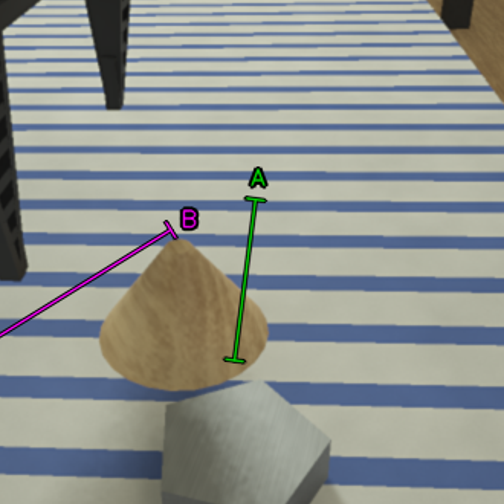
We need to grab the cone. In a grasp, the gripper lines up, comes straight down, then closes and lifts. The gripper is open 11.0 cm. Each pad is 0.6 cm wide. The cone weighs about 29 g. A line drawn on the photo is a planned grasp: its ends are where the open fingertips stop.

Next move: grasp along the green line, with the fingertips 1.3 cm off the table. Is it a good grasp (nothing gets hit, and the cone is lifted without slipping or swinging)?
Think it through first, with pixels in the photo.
Open fingertips: [234, 360] and [255, 199]
Way in: clear.
The fingers overlap it by 0.5 cm from their tips.
They only catch its edge, so the first finger pushes it aside.
Answer: No
